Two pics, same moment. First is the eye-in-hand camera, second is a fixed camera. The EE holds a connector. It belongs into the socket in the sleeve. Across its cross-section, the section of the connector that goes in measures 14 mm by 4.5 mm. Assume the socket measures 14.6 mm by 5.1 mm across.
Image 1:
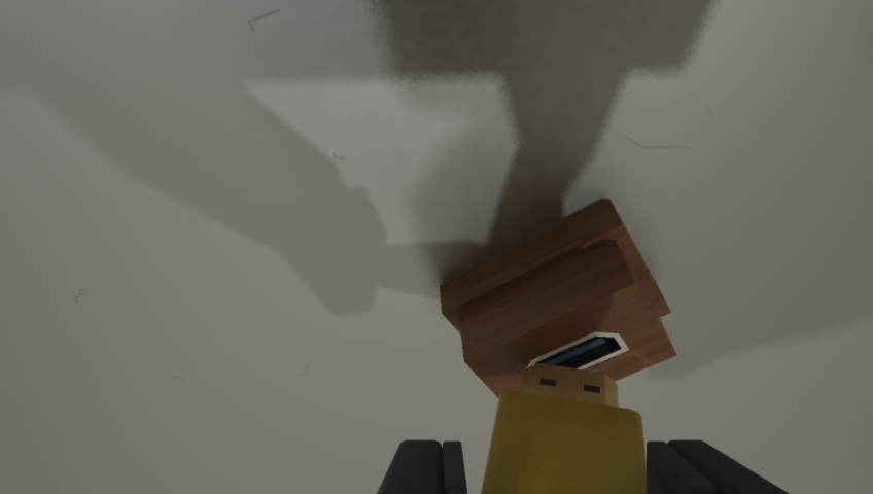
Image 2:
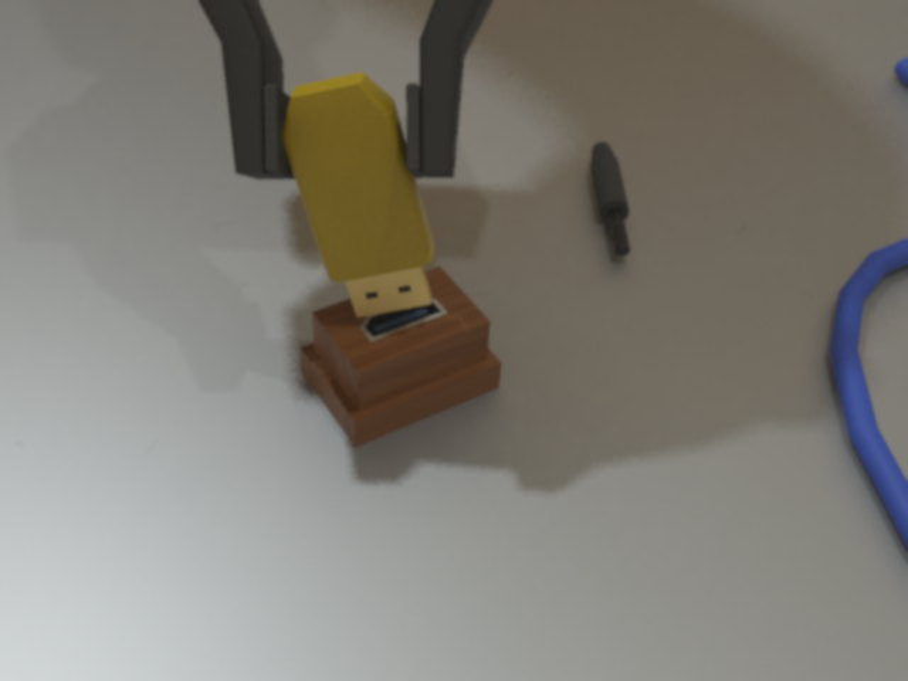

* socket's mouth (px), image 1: (571, 358)
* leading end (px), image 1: (569, 378)
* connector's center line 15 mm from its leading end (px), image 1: (565, 452)
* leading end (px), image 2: (395, 305)
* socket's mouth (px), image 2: (401, 316)
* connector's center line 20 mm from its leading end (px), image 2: (366, 210)
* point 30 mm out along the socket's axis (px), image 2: (402, 185)
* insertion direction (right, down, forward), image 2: [-0.04, 0.73, 0.68]
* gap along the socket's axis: 3.4 mm
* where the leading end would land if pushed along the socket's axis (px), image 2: (395, 318)
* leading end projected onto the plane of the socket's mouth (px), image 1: (564, 361)

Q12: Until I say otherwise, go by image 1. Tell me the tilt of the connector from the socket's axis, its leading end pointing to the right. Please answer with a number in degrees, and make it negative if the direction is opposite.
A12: +12

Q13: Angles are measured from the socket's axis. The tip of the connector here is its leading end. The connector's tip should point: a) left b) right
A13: a

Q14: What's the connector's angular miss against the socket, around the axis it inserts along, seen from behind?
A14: 32 degrees clockwise

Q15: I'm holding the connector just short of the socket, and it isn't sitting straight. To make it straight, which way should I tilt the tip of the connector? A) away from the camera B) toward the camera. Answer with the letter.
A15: B

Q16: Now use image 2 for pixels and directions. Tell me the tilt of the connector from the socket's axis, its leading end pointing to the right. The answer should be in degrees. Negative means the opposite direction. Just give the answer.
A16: +15

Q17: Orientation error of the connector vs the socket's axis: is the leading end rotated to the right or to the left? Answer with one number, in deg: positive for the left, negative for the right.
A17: -15

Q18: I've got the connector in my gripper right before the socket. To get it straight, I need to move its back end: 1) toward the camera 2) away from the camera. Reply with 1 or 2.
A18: 1

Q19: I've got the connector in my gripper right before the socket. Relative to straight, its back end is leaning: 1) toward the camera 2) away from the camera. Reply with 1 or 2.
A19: 2

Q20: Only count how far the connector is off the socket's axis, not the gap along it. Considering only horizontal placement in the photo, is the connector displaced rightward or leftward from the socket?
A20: It's displaced leftward.

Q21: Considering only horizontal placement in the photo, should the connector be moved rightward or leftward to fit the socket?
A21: It should be moved rightward.
